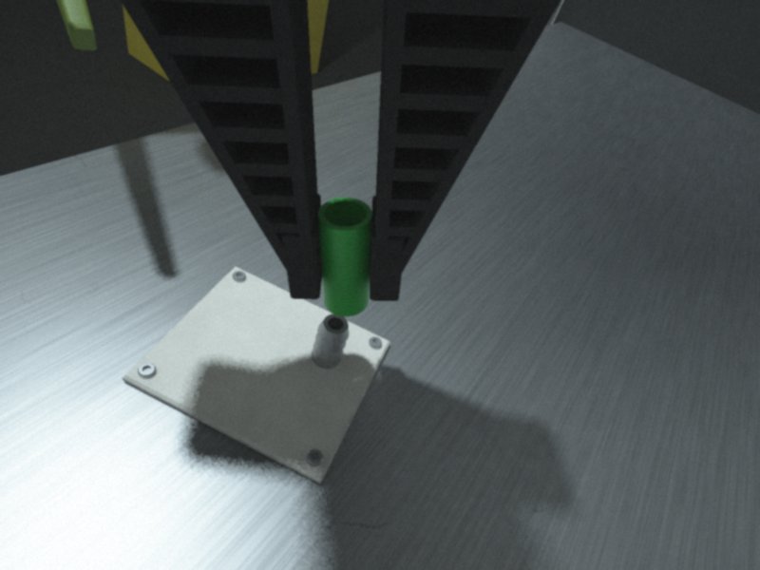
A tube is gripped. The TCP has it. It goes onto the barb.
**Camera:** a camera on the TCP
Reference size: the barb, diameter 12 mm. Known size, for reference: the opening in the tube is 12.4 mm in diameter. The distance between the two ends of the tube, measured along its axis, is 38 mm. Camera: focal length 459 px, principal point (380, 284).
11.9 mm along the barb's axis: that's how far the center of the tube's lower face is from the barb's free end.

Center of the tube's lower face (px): (346, 300)
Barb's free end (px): (335, 323)
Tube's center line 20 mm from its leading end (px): (345, 258)
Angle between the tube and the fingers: 0°
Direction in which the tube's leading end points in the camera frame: [-0.04, 0.69, 0.72]
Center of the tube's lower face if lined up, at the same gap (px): (342, 302)
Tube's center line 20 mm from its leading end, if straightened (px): (359, 259)
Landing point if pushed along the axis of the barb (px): (339, 321)
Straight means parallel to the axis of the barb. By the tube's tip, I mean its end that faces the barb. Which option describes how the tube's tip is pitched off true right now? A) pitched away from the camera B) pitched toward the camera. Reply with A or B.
A
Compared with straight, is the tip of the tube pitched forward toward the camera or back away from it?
The tip is pitched back away from the camera.
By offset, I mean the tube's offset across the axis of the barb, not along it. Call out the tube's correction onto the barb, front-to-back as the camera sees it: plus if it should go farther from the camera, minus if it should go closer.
-1.7 mm
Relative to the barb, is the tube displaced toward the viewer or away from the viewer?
Away from the viewer
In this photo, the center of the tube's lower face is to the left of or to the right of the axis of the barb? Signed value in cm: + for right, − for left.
0.11
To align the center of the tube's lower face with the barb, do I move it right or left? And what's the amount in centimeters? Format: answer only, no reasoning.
0.11 cm left
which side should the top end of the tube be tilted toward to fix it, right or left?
right
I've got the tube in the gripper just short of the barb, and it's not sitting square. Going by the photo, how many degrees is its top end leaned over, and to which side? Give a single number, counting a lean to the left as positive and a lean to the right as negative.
12°
